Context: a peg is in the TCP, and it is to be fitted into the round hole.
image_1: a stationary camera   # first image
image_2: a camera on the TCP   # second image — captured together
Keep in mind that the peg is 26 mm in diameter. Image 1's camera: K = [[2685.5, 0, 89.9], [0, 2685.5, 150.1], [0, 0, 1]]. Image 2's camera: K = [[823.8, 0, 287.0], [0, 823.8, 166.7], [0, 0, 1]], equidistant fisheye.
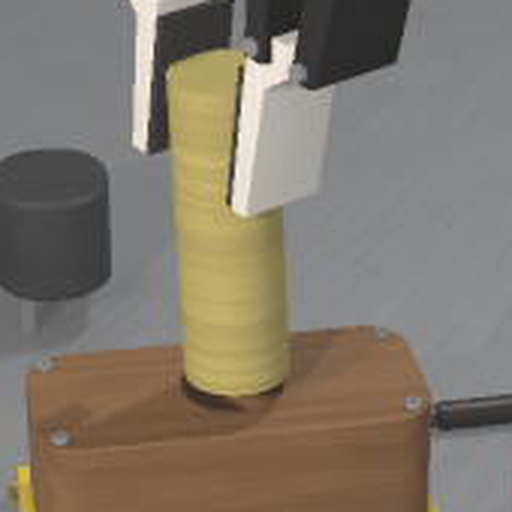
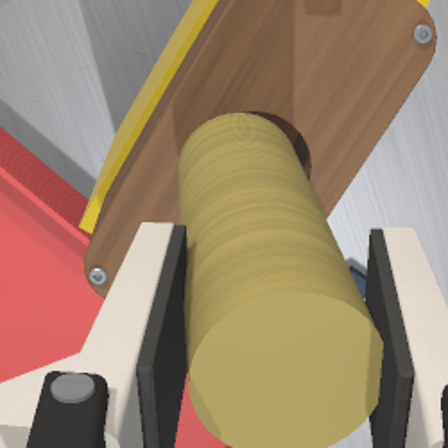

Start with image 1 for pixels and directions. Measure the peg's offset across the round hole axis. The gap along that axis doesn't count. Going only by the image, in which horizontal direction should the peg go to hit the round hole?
Leftward
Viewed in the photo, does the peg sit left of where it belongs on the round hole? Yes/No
No
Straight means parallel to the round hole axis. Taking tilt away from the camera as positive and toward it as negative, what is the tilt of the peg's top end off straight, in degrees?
+3°
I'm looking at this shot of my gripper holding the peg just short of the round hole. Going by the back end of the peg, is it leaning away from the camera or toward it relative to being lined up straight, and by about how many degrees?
Away from the camera, 3°
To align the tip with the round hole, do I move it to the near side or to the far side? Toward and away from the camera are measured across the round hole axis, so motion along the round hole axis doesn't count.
Far side
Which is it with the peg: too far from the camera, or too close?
Too close to the camera, 4 mm.
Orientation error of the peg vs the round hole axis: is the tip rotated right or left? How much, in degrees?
Right, 2 degrees
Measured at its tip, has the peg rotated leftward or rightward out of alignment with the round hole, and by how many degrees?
Rightward, 2°
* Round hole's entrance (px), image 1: (232, 382)
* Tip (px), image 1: (237, 368)
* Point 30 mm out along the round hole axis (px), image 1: (231, 278)
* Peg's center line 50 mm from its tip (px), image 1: (227, 185)
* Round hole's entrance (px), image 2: (253, 167)
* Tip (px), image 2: (237, 170)
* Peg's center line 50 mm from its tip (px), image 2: (263, 276)
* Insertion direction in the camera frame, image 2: [-0.08, -0.33, 0.94]
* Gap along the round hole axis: 6 mm
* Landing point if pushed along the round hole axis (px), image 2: (237, 161)
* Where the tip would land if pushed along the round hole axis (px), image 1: (237, 391)
